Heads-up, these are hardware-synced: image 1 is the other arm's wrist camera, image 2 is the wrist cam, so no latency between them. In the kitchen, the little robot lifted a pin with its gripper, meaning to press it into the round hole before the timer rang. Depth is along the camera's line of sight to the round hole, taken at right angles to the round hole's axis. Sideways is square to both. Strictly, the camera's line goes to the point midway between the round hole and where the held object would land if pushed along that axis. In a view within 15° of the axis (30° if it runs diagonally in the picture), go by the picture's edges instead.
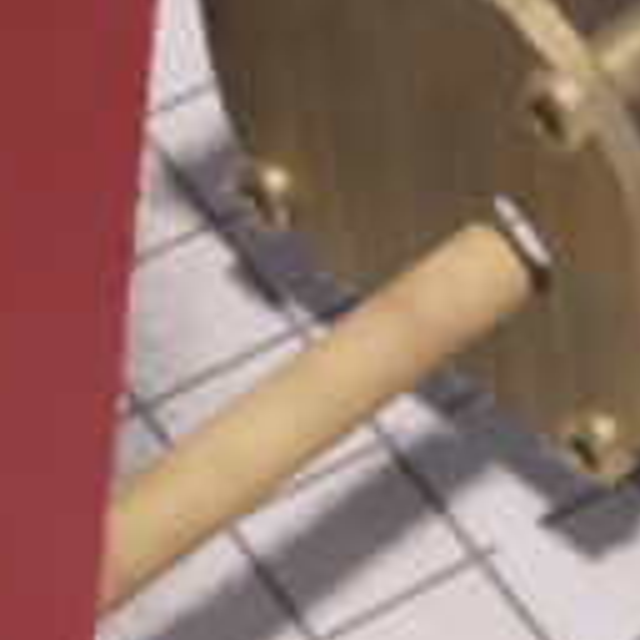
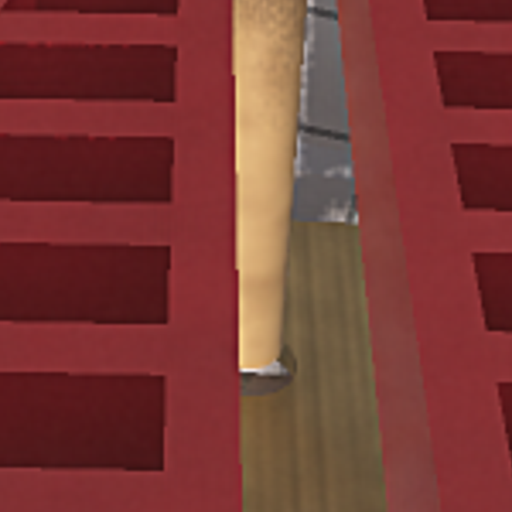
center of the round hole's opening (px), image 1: [507, 242]
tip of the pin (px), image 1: [498, 263]
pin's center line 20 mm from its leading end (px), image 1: [262, 439]
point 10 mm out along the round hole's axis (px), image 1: [392, 328]
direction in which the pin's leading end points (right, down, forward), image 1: [0.68, -0.51, 0.52]
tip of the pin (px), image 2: [245, 343]
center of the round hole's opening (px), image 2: [249, 361]
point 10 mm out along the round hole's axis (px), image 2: [255, 264]
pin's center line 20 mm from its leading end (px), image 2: [258, 142]
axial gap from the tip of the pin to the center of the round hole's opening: 1.2 mm
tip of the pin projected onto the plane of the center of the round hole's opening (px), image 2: [244, 355]
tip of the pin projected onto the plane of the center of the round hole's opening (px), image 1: [512, 252]
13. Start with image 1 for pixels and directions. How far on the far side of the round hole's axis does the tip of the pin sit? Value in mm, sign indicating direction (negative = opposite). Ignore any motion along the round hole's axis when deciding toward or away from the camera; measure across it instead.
0.4
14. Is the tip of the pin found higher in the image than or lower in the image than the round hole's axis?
lower
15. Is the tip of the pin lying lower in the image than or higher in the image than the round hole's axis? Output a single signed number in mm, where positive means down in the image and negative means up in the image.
0.7
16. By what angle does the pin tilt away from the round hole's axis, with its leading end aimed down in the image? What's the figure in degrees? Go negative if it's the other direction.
0
